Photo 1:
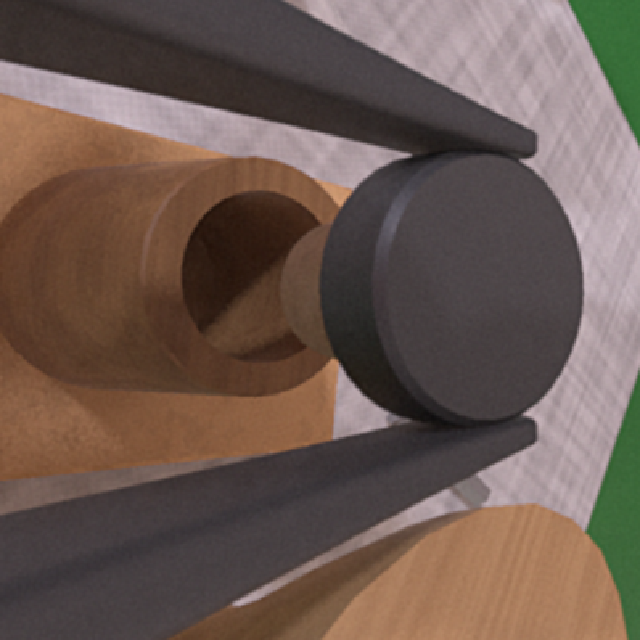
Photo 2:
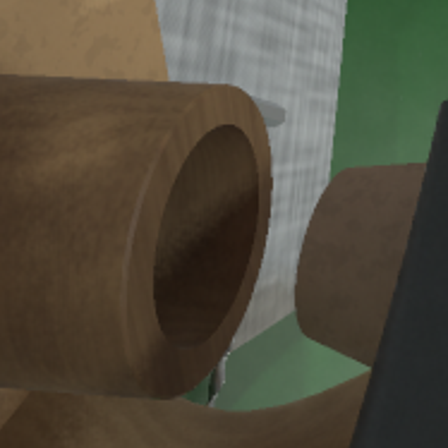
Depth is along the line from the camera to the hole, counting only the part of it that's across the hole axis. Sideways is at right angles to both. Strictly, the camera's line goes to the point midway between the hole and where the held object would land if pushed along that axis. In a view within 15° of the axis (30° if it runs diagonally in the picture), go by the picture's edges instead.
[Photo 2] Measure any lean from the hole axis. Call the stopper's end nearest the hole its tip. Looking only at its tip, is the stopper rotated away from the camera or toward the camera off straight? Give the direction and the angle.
Away from the camera, 6°
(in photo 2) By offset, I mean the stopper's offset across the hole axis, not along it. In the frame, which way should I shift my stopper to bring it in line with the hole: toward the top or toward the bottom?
top
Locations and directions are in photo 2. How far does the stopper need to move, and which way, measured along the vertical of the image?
1 mm toward the top
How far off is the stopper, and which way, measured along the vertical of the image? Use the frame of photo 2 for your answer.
1 mm toward the bottom
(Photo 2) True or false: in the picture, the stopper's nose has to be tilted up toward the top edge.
False
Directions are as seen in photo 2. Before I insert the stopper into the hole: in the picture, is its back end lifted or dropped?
Dropped
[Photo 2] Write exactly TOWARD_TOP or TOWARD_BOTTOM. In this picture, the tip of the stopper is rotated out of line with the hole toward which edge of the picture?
TOWARD_TOP
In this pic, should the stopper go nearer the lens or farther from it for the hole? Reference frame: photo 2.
Nearer
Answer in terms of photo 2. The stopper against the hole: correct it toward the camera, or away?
toward the camera
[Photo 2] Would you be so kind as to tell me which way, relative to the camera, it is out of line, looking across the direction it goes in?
Away from the camera
